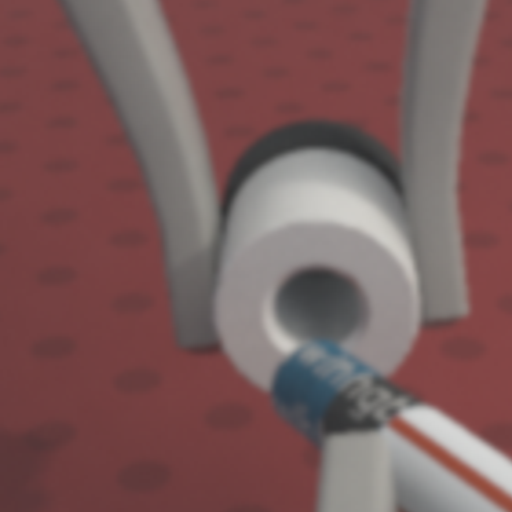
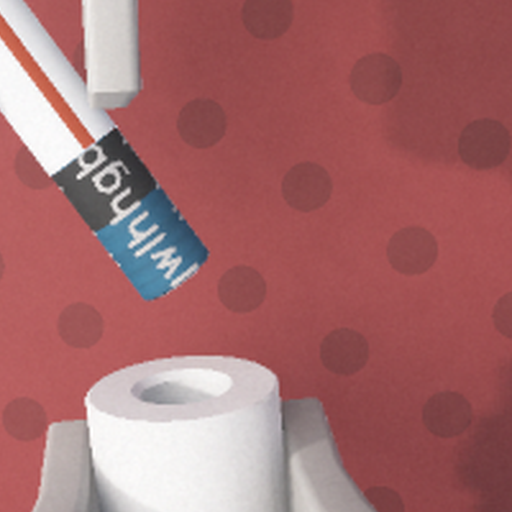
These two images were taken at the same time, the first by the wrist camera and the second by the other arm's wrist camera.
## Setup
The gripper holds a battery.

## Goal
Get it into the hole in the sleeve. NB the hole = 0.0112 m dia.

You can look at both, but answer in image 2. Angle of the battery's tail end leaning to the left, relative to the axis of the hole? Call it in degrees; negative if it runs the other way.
+31
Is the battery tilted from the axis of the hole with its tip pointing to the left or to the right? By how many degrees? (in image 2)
right, 31°
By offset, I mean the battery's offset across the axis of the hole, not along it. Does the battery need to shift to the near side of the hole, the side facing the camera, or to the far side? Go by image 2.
near
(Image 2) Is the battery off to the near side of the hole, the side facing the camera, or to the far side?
far
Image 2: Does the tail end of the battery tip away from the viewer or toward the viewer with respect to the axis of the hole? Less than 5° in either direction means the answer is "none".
none
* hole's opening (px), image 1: (316, 313)
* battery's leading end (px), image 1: (309, 381)
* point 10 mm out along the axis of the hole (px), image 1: (316, 349)
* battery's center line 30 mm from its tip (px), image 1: (463, 495)
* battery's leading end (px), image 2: (178, 278)
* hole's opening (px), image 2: (181, 386)
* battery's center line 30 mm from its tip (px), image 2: (36, 89)
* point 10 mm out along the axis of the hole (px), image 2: (173, 312)
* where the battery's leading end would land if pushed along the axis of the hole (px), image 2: (188, 380)
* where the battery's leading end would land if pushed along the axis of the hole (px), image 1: (310, 328)
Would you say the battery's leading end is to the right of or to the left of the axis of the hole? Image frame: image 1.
left
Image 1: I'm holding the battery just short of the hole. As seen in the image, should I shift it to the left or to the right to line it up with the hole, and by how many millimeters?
To the right, 0.8 mm
